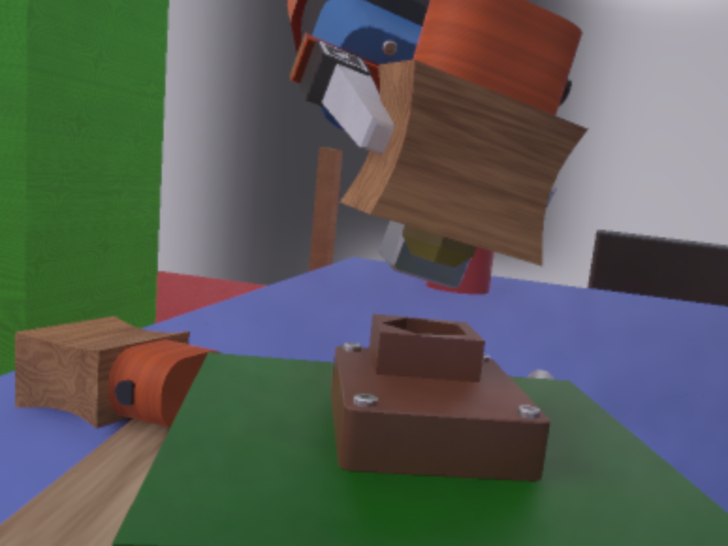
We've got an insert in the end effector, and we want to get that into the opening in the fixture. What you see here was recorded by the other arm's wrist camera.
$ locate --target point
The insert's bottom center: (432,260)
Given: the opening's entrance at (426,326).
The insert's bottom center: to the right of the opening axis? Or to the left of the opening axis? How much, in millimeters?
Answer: 0.5 mm left

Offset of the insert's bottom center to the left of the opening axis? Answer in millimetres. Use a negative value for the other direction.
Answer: 0.5

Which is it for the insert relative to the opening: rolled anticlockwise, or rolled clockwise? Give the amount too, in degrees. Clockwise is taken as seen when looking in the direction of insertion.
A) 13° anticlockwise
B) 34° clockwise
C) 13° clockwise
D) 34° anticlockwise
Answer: A

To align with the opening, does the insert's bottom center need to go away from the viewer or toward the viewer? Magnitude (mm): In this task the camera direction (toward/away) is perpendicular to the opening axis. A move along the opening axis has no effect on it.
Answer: Hard to tell from this view: probably between 12.0 mm toward and 2.0 mm away. A closer look or another angle would help.

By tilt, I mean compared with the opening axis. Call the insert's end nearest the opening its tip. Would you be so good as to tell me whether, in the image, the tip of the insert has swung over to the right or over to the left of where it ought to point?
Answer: It has swung 11° over to the left.

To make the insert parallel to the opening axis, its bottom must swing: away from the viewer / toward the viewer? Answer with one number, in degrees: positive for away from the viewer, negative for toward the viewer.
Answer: 2
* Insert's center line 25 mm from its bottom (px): (456,181)
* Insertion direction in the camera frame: [-0.12, 0.97, 0.22]
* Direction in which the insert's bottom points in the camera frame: [-0.30, 0.94, 0.17]
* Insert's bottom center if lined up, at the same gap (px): (433,262)
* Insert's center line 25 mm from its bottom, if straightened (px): (441,178)
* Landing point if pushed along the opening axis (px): (425,322)
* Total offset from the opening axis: 6.5 mm
